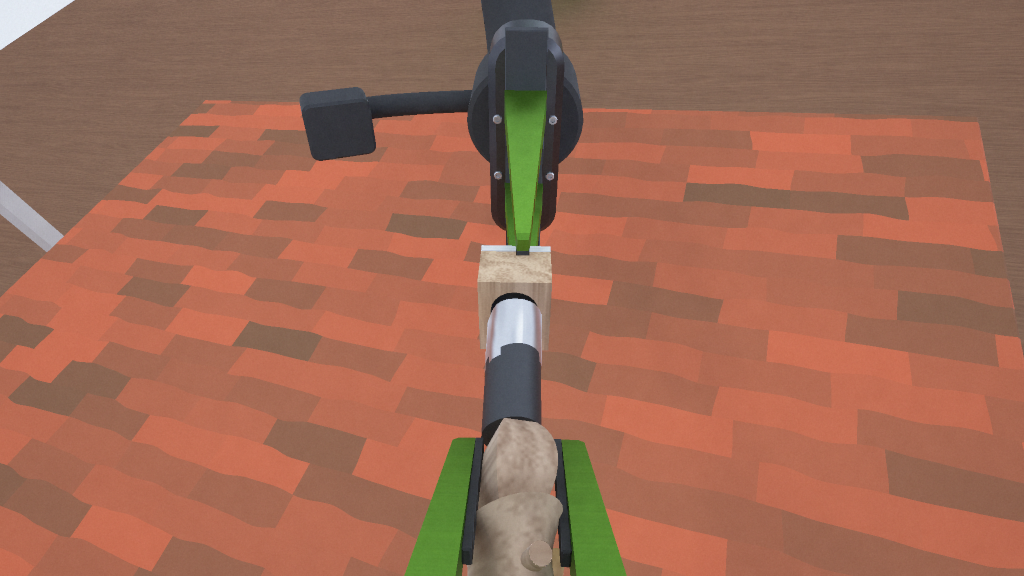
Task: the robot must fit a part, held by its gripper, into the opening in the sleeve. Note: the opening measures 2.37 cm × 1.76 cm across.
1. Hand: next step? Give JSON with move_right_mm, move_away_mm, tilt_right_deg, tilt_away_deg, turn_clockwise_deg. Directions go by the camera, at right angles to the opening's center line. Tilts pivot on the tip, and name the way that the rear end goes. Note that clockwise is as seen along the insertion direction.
{"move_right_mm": 0.1, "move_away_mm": 8.3, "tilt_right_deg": 0, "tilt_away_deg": -14, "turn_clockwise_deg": -15}

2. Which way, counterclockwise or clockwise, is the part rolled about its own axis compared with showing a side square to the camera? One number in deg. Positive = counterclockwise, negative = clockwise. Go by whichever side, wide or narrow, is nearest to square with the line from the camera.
-14

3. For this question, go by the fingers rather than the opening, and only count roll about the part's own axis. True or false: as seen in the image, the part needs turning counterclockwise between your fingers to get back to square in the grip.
True
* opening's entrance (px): [514, 317]
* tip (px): [514, 317]
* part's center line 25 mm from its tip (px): [512, 380]
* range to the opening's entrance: 21.4 cm
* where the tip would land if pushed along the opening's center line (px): [514, 300]
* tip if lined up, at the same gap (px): [513, 335]
